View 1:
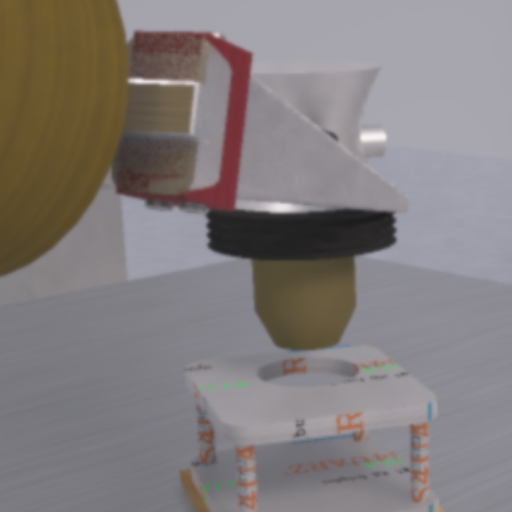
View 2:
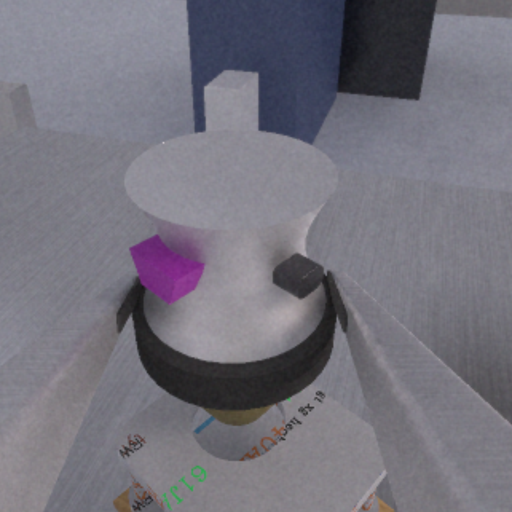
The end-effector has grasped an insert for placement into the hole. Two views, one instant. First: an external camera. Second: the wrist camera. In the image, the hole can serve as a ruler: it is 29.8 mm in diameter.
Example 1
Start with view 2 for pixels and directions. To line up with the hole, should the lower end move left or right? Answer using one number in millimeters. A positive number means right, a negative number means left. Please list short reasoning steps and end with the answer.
Lower end at [237, 398], hole at [238, 417]
Gap along the axis ≈ 8.9 mm
Pushed straight in, it lands at [238, 417]
Its miss has a component of 0.0 px left
Scale that way ≈ 3.2 px/mm
Offset = 0.0 / 3.2 = 0.0 mm
Answer: 0.0
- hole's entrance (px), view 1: [308, 371]
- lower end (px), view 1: [307, 341]
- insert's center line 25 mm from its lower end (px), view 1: [303, 256]
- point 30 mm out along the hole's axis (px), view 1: [304, 270]
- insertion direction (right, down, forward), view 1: [0.00, 0.96, 0.28]
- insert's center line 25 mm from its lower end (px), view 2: [236, 339]
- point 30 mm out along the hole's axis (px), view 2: [236, 349]
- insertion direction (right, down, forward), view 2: [0.00, 0.84, 0.54]
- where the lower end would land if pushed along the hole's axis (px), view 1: [308, 371]
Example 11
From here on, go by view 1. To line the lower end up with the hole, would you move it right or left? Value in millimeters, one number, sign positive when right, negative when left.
0.0
